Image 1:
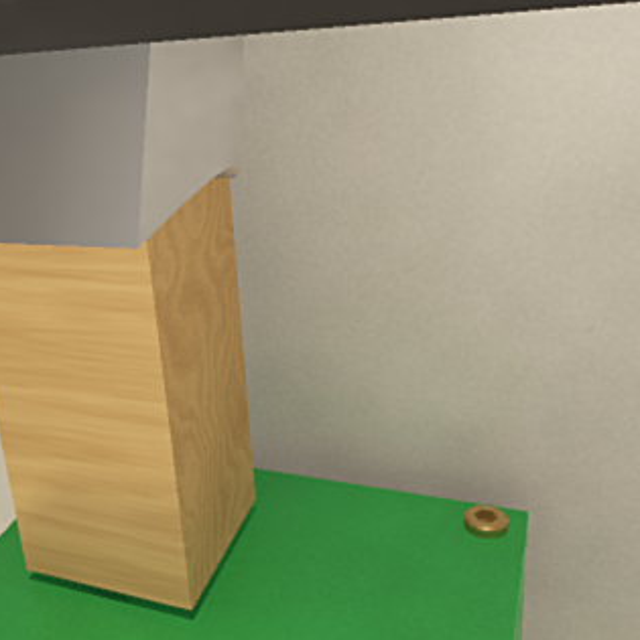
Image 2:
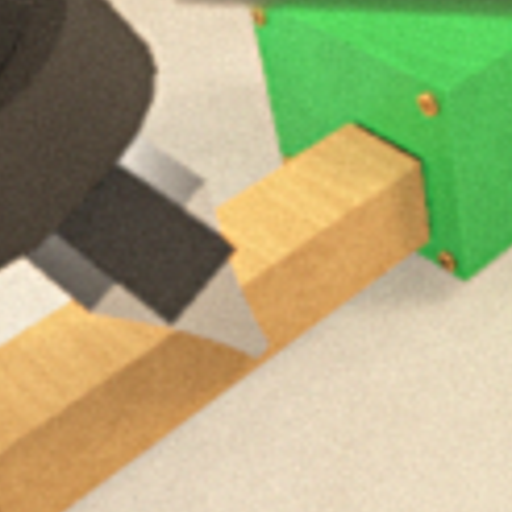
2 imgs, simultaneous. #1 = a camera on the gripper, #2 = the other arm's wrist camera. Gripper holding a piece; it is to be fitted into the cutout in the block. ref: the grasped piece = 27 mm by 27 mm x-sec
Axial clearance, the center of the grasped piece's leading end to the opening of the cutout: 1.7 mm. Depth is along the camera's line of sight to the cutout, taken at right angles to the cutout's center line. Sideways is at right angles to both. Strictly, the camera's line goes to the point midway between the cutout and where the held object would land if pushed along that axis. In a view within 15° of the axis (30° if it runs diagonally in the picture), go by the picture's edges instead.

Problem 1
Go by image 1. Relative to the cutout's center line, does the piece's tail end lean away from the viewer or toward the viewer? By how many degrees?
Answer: 0°
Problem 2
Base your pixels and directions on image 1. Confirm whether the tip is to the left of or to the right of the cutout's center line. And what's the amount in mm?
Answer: 0.0 mm
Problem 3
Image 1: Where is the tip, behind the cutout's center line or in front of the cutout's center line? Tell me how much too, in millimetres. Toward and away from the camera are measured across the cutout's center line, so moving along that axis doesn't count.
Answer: in front, 0.1 mm
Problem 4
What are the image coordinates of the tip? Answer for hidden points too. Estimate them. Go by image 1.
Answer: (145, 532)
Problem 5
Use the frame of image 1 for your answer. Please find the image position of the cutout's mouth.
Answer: (146, 541)
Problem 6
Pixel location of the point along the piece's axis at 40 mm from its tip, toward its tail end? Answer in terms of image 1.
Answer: (112, 298)
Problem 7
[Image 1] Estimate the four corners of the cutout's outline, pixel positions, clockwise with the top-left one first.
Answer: (110, 480), (257, 506), (193, 620), (28, 578)
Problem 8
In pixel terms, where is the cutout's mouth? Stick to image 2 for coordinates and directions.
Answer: (394, 178)
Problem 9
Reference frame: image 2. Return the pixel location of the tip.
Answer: (389, 181)
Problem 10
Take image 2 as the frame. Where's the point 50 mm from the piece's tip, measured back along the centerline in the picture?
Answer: (240, 284)
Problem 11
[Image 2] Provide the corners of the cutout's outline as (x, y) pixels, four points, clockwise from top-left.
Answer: (354, 120), (425, 159), (434, 237), (366, 196)
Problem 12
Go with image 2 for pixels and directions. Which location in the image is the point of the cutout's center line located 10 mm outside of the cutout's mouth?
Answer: (366, 197)
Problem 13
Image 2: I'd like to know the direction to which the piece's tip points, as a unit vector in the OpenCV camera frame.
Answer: [0.67, -0.46, 0.58]
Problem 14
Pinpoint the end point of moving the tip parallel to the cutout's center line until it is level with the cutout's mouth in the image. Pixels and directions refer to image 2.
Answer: (394, 178)
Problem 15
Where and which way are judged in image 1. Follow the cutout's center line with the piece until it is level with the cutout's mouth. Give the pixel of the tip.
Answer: (146, 541)
